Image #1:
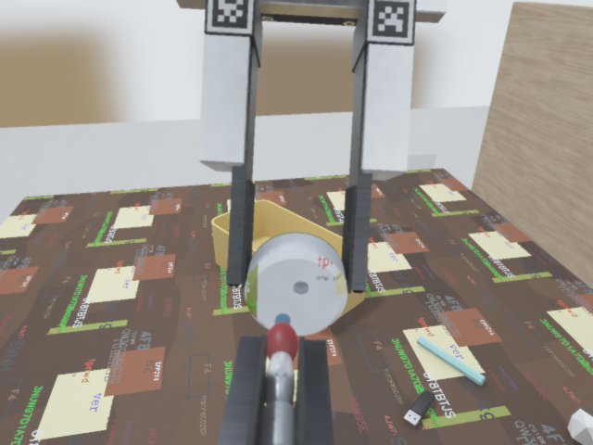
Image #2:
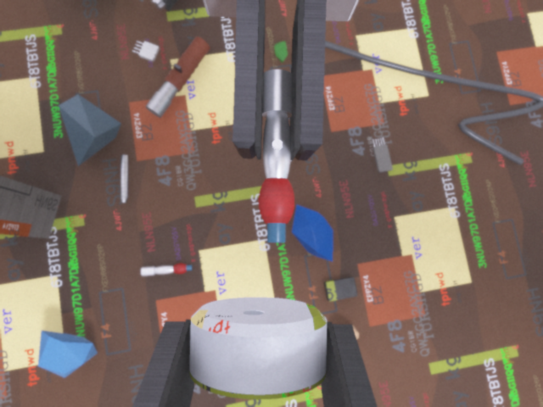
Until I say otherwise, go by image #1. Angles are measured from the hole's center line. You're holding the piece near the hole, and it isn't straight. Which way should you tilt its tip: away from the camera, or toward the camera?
away
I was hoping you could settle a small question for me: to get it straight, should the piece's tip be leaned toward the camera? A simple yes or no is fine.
No
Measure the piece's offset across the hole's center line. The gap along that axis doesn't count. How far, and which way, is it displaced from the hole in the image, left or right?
5.5 mm left
